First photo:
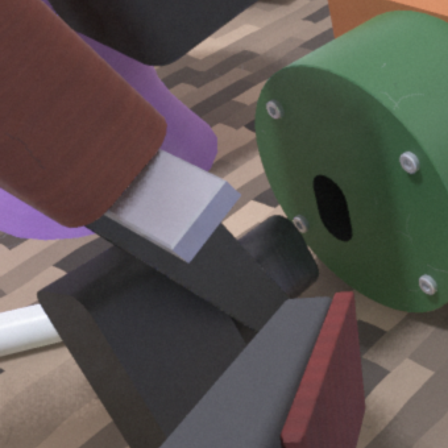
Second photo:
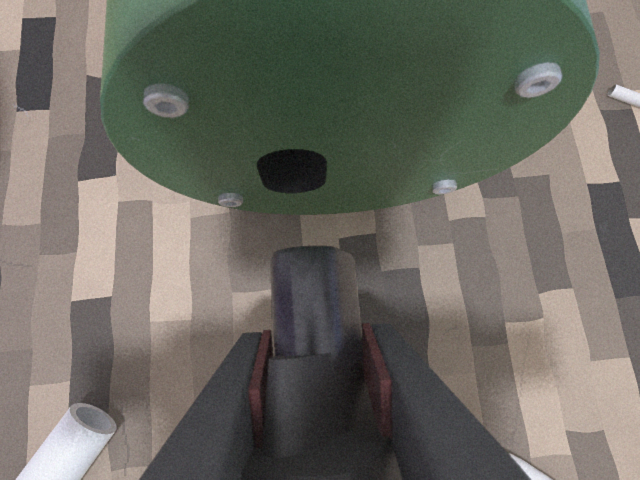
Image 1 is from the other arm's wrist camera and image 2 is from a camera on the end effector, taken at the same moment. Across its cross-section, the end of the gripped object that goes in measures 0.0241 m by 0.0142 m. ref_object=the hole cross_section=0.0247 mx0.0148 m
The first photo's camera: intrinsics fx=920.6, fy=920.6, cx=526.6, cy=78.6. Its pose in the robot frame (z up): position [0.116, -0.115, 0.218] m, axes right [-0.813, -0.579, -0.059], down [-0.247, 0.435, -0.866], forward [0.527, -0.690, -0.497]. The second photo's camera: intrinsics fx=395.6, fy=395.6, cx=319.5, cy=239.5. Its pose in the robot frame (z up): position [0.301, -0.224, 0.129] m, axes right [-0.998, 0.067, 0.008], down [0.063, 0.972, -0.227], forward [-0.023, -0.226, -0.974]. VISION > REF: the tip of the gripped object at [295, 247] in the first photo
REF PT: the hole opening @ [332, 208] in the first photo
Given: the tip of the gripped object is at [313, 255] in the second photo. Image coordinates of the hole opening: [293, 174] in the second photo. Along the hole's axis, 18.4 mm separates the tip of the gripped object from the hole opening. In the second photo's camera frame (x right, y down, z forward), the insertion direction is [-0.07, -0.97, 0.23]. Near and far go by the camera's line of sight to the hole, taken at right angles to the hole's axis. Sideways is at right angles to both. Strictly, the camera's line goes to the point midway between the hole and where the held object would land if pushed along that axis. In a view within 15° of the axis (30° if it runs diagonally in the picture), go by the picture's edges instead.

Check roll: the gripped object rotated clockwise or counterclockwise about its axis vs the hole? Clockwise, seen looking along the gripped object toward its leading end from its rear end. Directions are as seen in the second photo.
counterclockwise
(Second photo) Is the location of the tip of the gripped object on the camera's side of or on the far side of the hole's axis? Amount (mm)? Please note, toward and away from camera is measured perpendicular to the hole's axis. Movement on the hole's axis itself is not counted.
0.5 mm to the far side
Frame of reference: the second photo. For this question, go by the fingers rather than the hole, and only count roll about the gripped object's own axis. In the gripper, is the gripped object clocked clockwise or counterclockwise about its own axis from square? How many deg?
21.9 degrees counterclockwise
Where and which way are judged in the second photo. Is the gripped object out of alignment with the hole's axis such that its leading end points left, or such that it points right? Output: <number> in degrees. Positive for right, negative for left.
-0.8
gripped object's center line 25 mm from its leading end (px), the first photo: [227, 300]
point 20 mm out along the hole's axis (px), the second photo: [298, 263]
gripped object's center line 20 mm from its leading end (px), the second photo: [321, 353]
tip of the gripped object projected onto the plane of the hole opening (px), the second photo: [308, 174]
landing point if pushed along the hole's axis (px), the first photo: [340, 213]
